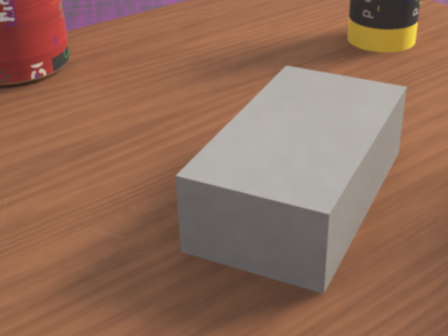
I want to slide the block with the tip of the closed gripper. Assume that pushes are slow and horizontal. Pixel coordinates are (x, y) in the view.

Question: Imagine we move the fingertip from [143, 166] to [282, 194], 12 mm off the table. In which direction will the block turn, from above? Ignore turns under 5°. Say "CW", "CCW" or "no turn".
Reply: CCW
